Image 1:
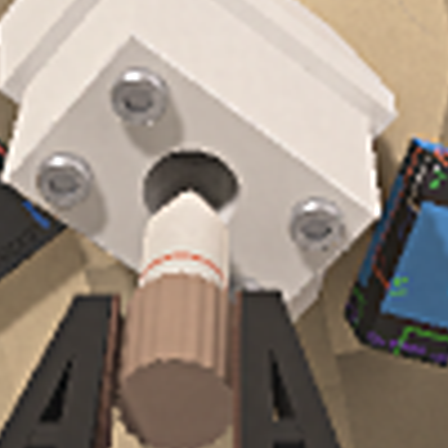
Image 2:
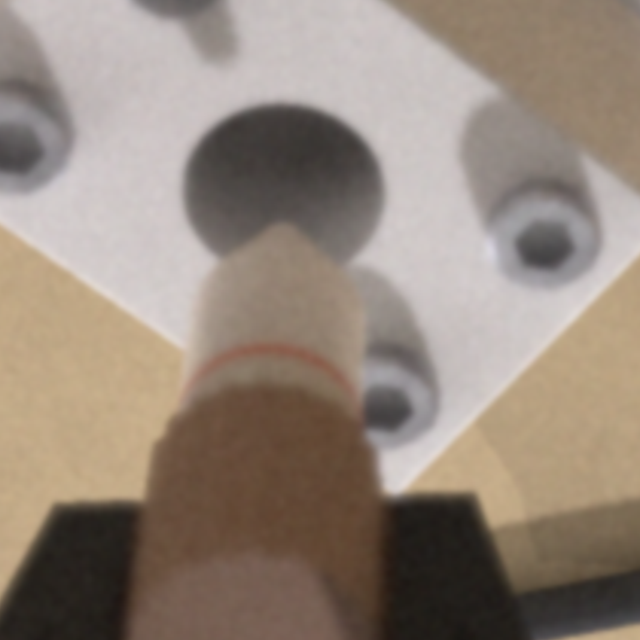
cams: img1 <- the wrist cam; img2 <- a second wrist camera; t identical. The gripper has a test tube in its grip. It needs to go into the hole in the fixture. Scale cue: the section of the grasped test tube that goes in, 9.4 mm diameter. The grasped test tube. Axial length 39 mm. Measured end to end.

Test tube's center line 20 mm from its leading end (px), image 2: (268,436)
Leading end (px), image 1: (189,200)
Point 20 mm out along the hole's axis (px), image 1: (184,287)
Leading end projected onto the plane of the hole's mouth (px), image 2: (285,210)
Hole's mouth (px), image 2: (283,193)
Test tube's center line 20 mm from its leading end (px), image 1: (182,297)
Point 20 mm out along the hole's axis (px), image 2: (269,379)
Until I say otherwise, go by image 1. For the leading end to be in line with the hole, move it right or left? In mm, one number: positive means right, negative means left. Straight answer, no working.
0
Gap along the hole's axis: 4 mm
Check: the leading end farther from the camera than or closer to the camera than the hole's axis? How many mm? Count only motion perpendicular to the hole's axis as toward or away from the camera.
1 mm closer
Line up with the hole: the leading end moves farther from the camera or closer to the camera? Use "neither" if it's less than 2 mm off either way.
neither
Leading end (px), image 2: (282,242)
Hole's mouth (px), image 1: (190,192)
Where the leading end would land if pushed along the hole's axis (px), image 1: (190,184)
